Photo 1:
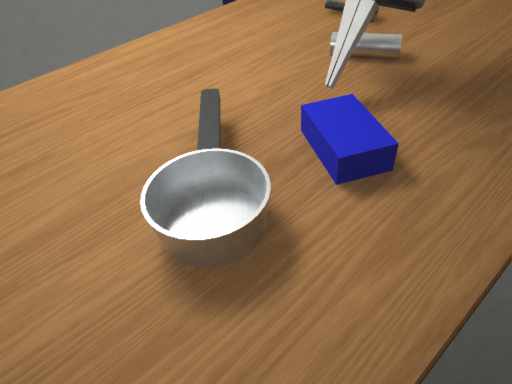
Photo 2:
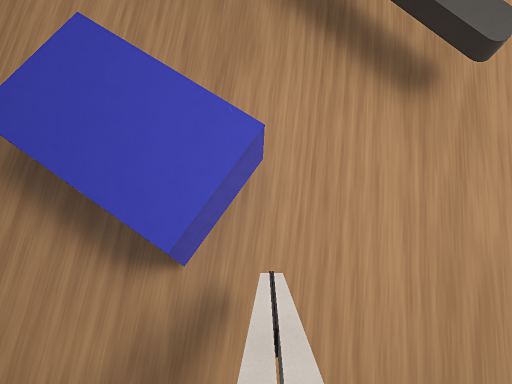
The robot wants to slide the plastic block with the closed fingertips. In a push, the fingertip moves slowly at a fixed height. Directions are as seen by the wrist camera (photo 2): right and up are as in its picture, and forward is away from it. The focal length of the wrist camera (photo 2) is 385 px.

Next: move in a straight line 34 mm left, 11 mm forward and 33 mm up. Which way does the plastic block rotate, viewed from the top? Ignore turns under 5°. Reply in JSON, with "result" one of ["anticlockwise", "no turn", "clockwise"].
{"result": "no turn"}

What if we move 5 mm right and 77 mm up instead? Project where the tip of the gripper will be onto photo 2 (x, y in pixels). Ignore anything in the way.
(283, 80)

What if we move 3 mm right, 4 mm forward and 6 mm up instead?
(277, 265)
